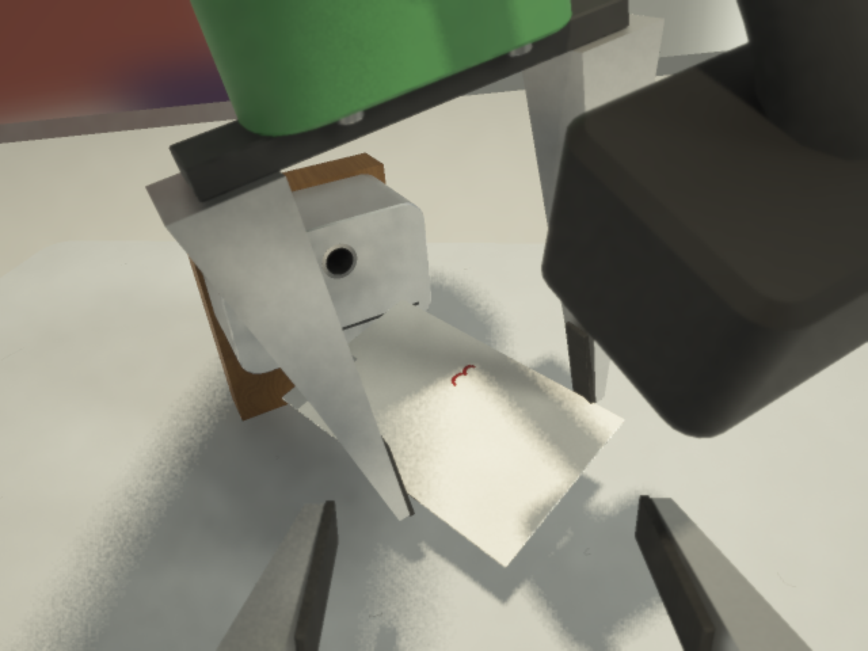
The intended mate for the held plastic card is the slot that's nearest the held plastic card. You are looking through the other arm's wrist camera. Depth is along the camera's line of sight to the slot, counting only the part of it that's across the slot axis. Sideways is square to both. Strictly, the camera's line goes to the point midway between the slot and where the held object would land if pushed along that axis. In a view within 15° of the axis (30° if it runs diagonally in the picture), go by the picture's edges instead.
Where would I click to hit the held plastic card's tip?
x=345, y=346
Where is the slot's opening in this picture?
x=350, y=326
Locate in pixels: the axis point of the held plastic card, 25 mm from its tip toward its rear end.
x=400, y=380
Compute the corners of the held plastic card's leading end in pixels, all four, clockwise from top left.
x=285, y=394, x=399, y=301, x=399, y=302, x=285, y=396
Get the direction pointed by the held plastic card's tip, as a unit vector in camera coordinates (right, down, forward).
[-0.74, -0.41, 0.53]
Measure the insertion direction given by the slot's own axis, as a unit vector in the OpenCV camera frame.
[-0.47, -0.45, 0.76]
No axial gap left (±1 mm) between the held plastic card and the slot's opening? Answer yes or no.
No
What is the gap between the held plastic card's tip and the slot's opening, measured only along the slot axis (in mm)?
16.2 mm
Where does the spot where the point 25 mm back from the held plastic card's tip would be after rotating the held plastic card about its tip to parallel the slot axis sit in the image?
x=377, y=385
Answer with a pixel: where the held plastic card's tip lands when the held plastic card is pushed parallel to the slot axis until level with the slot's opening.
x=328, y=323
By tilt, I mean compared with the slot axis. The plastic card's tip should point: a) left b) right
b
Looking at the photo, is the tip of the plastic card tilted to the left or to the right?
To the left.
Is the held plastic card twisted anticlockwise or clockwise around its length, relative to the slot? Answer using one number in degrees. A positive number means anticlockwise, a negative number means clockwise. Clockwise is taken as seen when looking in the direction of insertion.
9
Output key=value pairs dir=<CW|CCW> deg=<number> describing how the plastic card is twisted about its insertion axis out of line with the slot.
dir=CCW deg=9
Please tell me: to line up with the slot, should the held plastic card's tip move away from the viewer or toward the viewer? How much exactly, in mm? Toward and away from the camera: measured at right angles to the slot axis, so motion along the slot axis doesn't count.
Away, 6.8 mm
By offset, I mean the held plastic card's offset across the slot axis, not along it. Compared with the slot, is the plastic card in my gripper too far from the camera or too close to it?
It's too close to the camera.
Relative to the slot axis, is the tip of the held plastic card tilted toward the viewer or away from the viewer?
Toward
